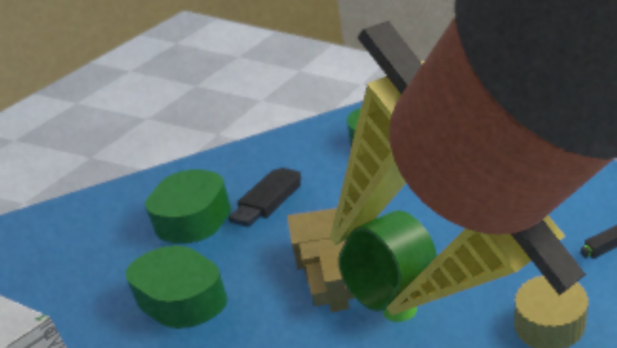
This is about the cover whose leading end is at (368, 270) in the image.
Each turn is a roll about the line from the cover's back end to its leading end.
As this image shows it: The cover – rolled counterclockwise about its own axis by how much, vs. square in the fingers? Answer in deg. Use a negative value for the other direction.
9

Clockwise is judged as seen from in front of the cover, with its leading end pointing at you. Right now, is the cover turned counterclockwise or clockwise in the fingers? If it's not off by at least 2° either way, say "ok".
Counterclockwise

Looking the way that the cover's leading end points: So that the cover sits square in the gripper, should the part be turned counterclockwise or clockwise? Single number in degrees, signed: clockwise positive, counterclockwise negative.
-9

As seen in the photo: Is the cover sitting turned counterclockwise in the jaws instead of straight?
Yes
